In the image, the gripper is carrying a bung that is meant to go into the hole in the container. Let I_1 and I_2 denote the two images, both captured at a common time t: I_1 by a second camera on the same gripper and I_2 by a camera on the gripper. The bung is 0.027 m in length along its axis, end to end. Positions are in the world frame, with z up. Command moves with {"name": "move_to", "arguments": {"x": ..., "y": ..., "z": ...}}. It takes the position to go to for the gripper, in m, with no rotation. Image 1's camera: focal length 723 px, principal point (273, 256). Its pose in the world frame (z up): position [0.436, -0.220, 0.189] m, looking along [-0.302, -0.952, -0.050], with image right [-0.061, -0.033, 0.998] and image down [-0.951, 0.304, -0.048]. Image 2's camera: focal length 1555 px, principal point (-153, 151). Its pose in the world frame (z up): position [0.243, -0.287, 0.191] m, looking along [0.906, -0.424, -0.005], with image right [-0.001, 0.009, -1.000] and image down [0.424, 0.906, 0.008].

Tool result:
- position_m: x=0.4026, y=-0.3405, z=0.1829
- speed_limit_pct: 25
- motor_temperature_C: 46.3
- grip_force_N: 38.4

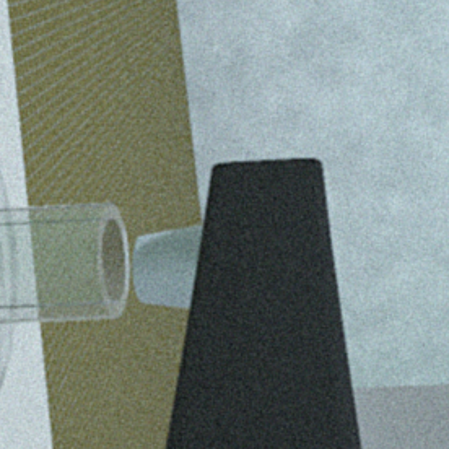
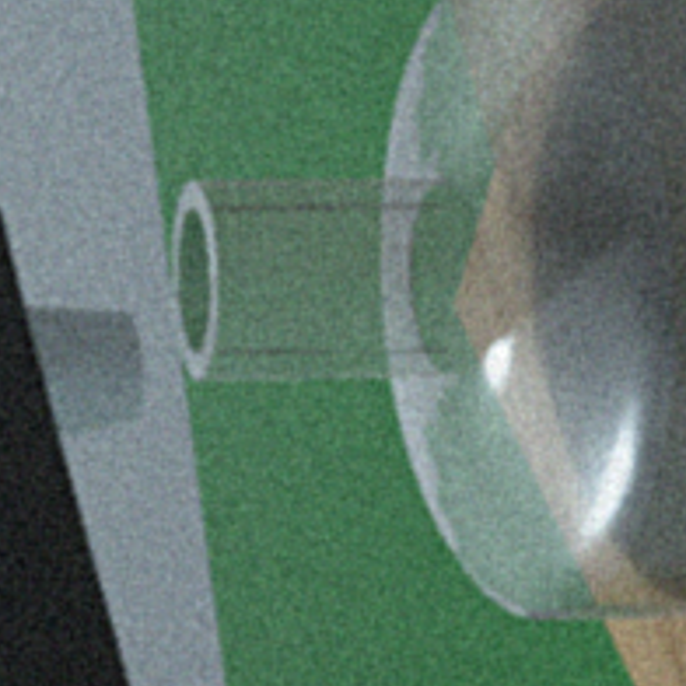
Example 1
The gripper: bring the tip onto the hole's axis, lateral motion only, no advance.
{"name": "move_to", "arguments": {"x": 0.4016, "y": -0.3496, "z": 0.1829}}

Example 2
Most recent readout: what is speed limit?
25%
